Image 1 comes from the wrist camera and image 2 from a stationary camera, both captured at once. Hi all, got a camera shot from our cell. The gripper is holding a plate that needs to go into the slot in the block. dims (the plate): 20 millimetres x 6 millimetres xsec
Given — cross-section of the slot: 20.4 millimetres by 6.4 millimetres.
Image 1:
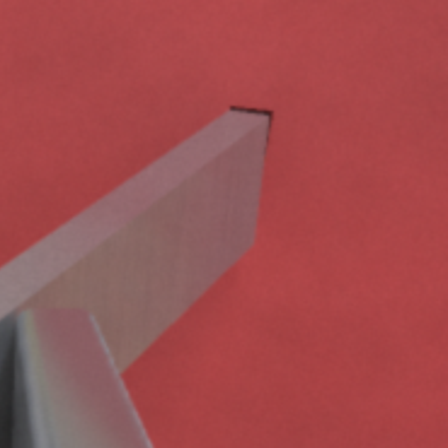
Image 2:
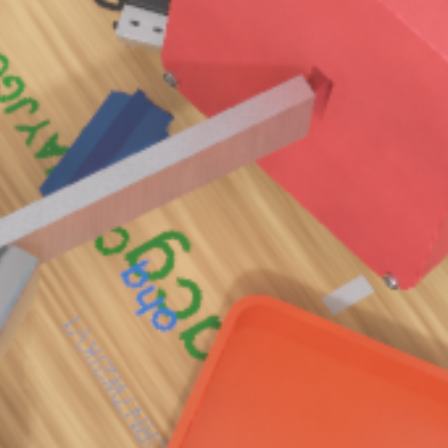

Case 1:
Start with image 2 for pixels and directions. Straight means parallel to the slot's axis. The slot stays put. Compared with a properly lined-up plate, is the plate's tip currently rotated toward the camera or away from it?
The tip is rotated 5° toward the camera.
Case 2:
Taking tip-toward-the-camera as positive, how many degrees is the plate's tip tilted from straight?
5 degrees
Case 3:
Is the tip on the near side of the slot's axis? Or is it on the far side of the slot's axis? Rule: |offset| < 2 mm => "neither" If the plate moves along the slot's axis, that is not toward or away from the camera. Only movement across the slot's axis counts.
neither
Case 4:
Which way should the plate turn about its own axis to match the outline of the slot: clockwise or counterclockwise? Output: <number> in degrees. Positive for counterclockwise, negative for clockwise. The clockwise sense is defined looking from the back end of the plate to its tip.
-3
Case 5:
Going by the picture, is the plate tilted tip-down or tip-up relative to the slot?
tip-down
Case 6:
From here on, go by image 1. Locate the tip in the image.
[242, 177]
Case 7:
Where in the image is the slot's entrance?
[240, 173]
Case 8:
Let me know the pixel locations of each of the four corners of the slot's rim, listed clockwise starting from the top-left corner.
[229, 105], [273, 110], [251, 237], [210, 231]
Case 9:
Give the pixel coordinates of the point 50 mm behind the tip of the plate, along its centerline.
[100, 295]
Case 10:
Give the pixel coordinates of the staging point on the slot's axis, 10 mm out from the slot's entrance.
[237, 193]
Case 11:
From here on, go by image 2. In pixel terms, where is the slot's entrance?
[317, 93]
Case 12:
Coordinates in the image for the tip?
[305, 104]
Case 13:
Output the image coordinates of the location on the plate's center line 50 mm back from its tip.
[110, 199]
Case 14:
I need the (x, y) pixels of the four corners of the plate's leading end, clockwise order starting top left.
[302, 73], [315, 95], [308, 135], [294, 114]
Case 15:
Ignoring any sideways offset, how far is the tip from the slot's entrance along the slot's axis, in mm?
4 mm
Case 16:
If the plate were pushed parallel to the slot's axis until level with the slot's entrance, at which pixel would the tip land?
[318, 92]
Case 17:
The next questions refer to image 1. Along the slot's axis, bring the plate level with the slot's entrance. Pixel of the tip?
[243, 168]
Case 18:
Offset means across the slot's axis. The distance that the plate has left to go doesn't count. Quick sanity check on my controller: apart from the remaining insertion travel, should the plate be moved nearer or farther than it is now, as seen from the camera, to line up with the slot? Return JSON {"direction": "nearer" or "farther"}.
{"direction": "farther"}
